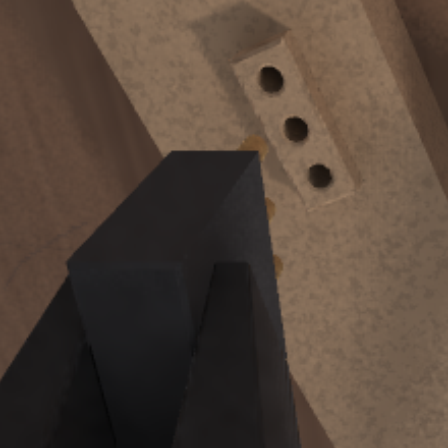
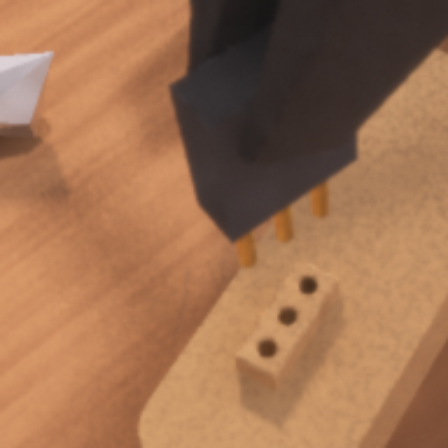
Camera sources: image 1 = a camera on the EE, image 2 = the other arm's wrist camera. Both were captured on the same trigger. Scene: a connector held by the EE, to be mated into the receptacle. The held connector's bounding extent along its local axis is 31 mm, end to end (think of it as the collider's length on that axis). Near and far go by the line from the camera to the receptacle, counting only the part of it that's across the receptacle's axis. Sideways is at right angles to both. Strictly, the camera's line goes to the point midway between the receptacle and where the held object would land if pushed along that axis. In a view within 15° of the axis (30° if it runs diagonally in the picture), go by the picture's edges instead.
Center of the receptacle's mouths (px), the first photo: (294,130)
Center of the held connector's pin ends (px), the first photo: (263,208)
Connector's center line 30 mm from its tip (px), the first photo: (156,389)
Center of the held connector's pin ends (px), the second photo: (285,235)
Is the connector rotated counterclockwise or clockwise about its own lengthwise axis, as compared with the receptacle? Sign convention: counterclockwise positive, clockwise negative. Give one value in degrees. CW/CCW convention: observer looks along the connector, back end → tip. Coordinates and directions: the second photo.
-22
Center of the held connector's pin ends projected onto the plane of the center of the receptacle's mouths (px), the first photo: (301,143)
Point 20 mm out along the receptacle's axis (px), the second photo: (277,237)
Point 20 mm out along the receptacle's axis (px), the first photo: (250,199)
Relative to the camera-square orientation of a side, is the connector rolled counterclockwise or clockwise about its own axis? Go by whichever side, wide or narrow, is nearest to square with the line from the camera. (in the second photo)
Counterclockwise
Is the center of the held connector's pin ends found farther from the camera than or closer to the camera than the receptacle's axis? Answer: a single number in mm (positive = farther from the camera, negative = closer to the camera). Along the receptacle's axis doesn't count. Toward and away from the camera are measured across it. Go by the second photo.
+1
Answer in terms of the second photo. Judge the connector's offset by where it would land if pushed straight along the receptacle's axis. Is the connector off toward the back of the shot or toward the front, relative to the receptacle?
Toward the back
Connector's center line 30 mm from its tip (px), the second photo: (265,64)
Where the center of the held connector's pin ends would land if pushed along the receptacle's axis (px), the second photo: (293,307)
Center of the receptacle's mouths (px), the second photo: (287,316)
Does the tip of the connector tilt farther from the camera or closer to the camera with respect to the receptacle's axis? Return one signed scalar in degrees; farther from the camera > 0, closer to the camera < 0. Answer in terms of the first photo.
0
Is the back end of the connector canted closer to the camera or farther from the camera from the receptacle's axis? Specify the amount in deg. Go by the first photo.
0°
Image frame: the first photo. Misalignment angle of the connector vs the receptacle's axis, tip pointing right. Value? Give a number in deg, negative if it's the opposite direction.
0
